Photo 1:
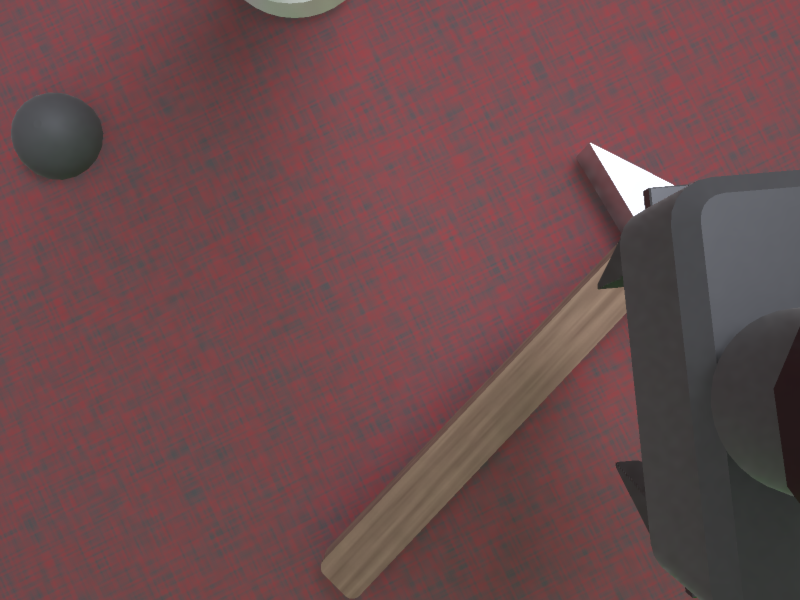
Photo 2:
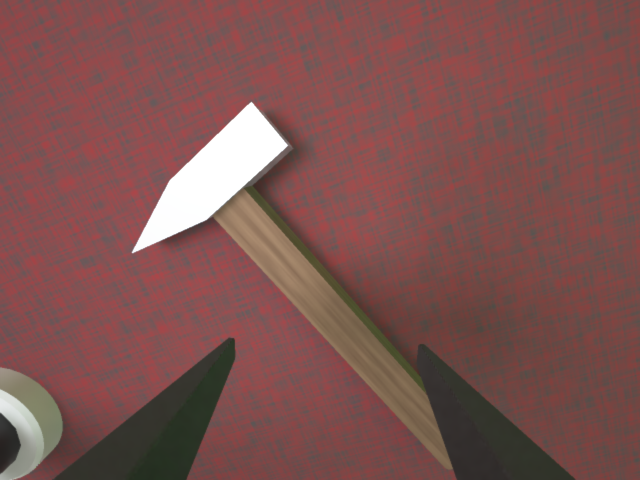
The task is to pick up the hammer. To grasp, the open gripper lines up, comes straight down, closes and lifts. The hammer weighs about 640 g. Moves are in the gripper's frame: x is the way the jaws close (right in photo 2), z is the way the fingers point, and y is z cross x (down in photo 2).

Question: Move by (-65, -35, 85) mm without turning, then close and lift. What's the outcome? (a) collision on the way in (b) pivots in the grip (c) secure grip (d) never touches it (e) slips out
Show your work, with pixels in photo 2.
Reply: Open fingertips: (171, 220) and (283, 223)
Their height above the table: 9 mm
Way in: a finger hits the hammer at (152, 219).
Answer: a

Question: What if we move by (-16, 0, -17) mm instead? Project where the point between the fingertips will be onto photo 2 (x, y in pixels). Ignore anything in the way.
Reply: (278, 378)

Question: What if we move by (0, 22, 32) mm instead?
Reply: (325, 352)

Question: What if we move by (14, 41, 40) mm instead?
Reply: (349, 376)
